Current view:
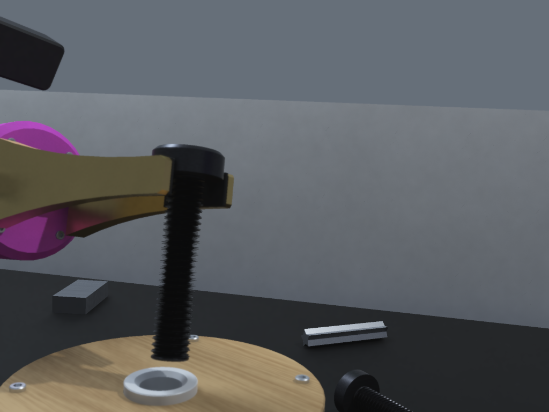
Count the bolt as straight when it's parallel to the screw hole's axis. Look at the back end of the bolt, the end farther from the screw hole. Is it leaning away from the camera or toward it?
Away
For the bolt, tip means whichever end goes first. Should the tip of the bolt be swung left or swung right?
It should be swung right.
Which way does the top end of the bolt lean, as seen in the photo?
Right
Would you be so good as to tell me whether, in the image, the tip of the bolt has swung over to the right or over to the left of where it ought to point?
It has swung 4° over to the left.
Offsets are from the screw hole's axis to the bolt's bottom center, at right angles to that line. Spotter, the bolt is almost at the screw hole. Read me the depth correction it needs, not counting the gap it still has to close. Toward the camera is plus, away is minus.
+2 mm
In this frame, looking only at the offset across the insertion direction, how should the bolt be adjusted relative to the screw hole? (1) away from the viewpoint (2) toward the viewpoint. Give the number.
2
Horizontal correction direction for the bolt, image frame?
left
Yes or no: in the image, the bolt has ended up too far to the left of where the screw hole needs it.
No
